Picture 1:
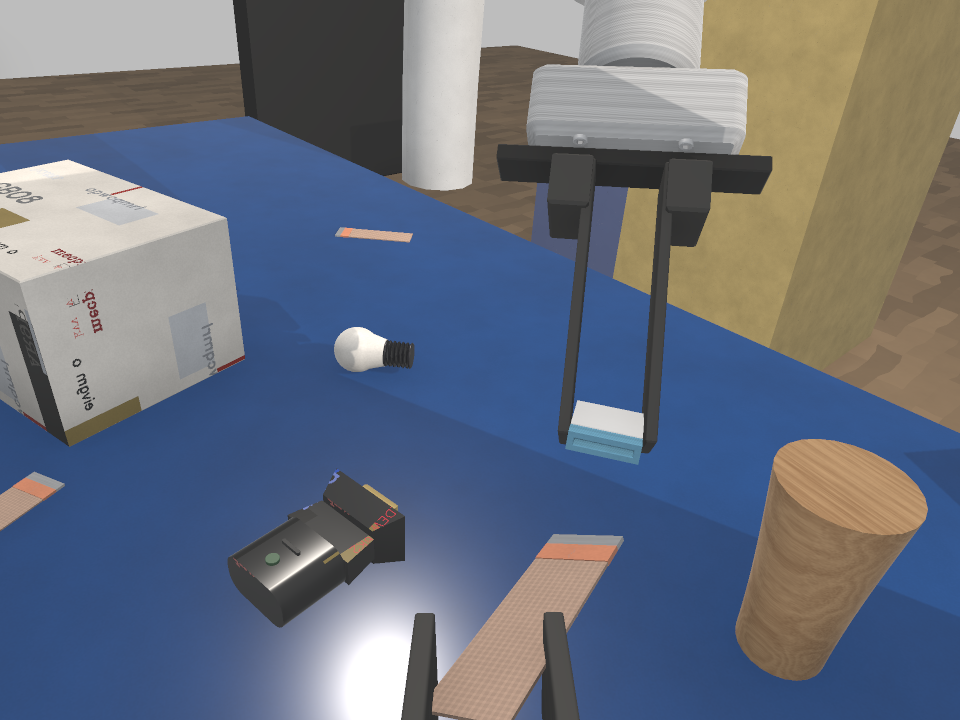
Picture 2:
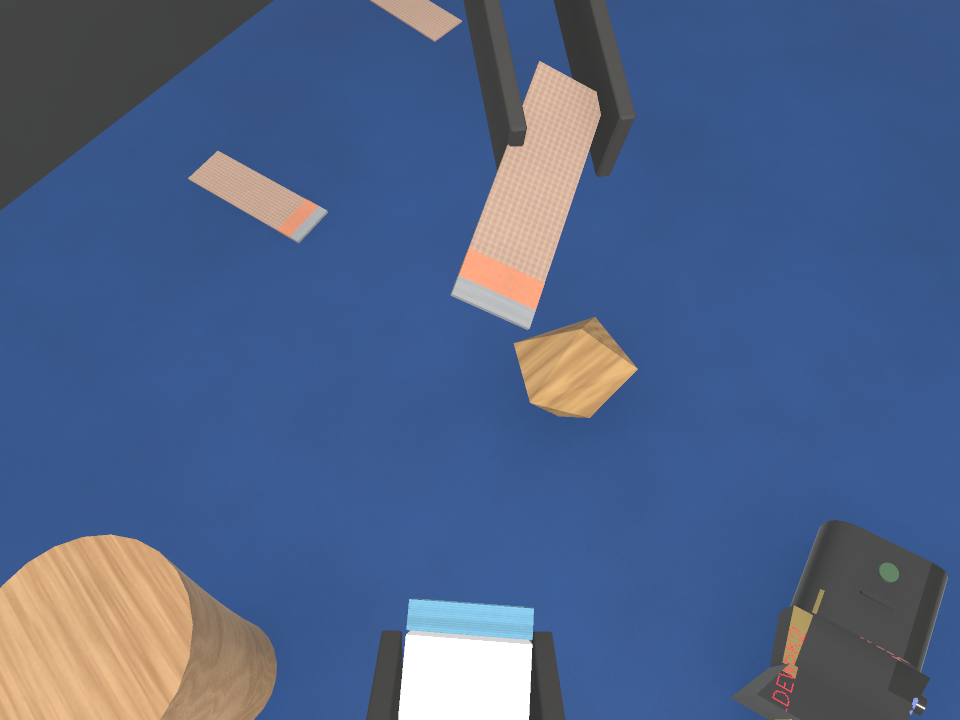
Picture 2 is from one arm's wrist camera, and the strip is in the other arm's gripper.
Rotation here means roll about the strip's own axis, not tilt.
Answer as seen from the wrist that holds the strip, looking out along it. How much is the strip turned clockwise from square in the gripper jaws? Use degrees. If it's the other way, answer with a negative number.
-15.2
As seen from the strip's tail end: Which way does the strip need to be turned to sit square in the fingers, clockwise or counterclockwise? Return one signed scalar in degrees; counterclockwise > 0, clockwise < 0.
-15.2
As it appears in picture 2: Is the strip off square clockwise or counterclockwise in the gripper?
Clockwise
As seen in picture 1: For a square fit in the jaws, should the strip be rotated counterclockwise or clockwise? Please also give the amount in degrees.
Clockwise, 15.2 degrees
